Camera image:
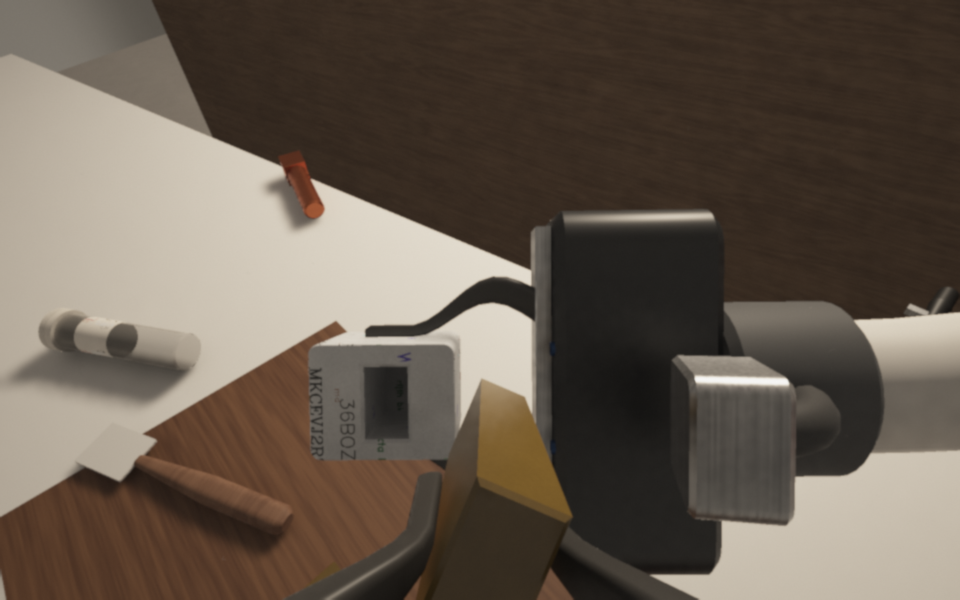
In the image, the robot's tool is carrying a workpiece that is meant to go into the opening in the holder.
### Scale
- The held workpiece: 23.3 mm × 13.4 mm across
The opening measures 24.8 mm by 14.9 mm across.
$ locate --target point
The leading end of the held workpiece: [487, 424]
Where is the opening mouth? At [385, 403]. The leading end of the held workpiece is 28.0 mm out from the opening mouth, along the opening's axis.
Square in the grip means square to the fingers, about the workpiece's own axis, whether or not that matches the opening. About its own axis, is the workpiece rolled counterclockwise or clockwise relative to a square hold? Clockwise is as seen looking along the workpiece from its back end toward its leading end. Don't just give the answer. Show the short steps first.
Across its leading end, its midline runs from [468, 416] to [506, 432]
Square in the fingers, that would run from [466, 424] to [507, 424]
So it's rolled about 24° clockwise
So: clockwise
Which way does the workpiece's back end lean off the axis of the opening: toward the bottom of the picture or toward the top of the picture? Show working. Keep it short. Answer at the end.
Leading end at [487, 424]
50 mm back along its center line: [487, 485]
If it were straight, that would be at [487, 494]
The difference has a component of 9.2 px toward the top of the picture
At about 5.11 px/mm, that's 9.2 / 5.11 = 1.8 mm
Its back end leans asin(1.8 / 50) = 2° that way, so its leading end points toward the bottom of the picture
So: up
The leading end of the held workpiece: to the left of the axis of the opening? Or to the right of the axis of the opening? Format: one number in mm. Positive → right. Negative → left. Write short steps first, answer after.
Leading end at [487, 424], opening at [385, 403]
Gap along the axis ≈ 28.0 mm
Pushed straight in, it lands at [486, 401]
Its miss has a component of 101.2 px right
Scale that way ≈ 2.97 px/mm
Offset = 101.2 / 2.97 = 34.1 mm
So: +34.1
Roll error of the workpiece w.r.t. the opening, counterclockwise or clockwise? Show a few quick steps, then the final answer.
Across its leading end, its midline runs from [468, 416] to [506, 432]
Matched to the opening, that would run from [466, 424] to [507, 424]
So it's rolled about 24° clockwise
So: clockwise
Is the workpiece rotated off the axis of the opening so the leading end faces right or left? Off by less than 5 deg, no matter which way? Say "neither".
neither
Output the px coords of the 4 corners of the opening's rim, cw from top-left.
[362, 367], [407, 367], [408, 439], [364, 440]
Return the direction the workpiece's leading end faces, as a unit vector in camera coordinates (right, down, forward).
[0.01, -0.01, 1.00]
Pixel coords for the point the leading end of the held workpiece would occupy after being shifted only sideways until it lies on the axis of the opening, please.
[367, 426]
